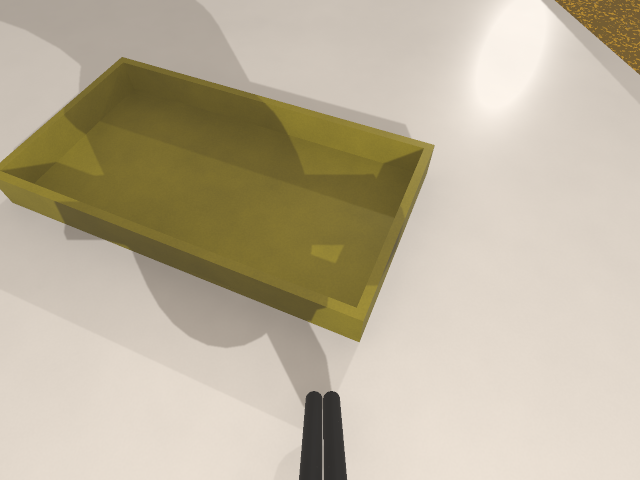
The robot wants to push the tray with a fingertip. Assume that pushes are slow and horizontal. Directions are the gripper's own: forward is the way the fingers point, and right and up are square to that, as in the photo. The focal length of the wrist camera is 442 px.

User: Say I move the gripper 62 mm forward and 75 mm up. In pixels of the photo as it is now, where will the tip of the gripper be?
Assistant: (321, 191)

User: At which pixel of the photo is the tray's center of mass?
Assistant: (221, 180)

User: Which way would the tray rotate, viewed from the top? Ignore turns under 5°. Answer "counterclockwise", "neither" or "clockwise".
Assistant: counterclockwise

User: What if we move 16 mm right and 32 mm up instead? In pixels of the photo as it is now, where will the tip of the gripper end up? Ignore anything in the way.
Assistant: (369, 315)
